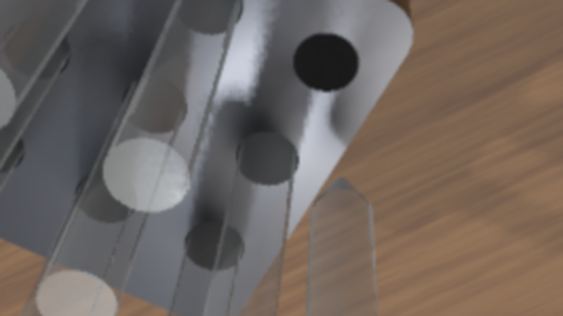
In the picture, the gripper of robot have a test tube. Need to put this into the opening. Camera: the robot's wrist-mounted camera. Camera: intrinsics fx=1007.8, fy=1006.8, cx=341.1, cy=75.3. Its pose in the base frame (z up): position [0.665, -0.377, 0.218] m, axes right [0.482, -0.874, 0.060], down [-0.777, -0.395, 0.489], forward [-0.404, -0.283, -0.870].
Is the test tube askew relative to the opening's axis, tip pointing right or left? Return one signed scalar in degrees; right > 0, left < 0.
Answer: -1
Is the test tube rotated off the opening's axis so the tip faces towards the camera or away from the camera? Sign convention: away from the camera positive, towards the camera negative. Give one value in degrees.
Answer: -1
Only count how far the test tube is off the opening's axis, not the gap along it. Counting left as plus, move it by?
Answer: 4.0 mm
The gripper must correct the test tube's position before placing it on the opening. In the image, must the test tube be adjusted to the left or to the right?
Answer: To the left
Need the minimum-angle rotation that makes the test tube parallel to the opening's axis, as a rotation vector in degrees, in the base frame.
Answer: [-2, 0, 0]
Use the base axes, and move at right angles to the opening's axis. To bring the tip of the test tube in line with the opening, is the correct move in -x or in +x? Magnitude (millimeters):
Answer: +x, 16.1 mm
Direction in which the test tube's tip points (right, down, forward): [0.00, -0.47, 0.88]
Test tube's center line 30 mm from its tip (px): (341, 294)
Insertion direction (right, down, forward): [0.02, -0.45, 0.89]
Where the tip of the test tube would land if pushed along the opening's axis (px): (342, 160)
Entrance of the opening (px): (326, 62)
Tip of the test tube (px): (341, 183)
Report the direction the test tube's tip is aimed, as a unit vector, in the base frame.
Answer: [0.01, -0.07, -1.00]
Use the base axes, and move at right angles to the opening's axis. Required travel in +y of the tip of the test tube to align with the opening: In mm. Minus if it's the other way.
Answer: 12.1
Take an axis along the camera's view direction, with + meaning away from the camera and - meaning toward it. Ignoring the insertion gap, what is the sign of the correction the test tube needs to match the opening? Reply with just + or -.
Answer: -
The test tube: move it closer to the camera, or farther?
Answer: Closer
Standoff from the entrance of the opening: 7.8 mm
